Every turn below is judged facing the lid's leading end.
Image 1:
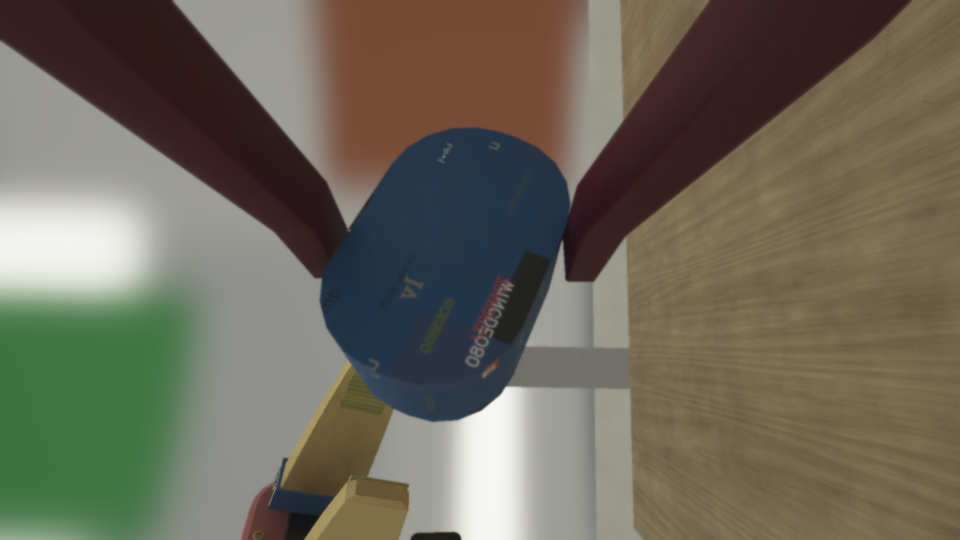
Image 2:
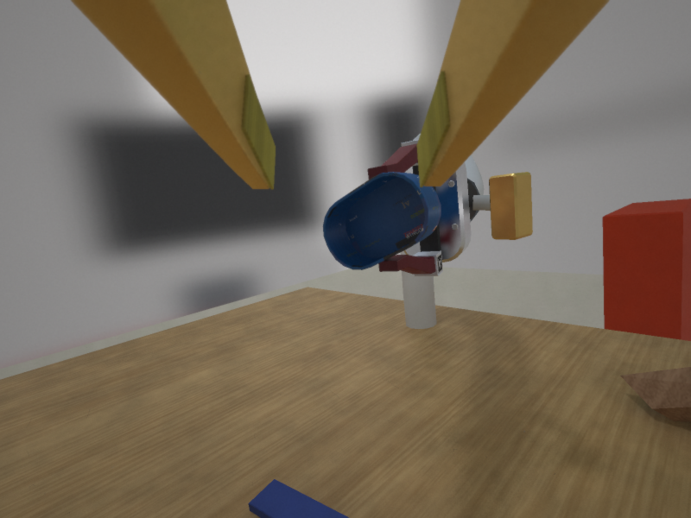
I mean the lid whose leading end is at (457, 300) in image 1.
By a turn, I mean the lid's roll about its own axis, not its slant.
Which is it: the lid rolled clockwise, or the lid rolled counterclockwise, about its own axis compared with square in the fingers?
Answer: Counterclockwise
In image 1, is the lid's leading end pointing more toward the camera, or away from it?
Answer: Away
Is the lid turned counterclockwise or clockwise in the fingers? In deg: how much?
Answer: Counterclockwise, 23 degrees
